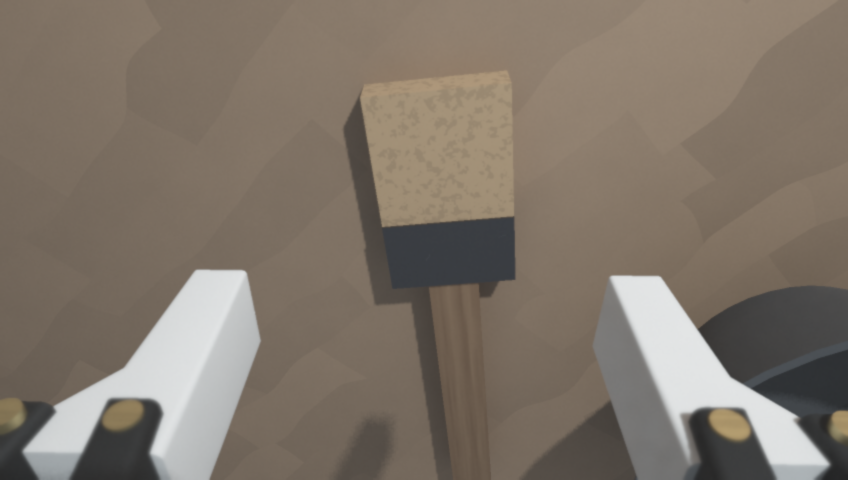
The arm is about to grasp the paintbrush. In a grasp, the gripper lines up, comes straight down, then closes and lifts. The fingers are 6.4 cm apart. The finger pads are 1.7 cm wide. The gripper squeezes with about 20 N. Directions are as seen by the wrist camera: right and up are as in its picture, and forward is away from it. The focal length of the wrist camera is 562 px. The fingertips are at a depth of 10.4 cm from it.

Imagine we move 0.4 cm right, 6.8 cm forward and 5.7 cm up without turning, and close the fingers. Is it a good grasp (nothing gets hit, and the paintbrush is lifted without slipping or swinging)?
Yes.

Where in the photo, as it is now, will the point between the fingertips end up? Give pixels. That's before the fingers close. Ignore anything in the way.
(439, 95)

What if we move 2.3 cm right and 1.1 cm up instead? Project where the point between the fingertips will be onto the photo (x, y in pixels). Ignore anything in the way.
(551, 251)

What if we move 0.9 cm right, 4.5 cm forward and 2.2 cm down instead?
(458, 371)

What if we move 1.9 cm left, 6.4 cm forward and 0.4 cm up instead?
(361, 270)

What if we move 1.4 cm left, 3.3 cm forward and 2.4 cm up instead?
(368, 196)

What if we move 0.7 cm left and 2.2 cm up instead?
(391, 194)

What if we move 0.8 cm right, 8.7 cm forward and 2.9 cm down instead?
(448, 363)

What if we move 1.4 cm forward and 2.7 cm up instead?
(426, 173)
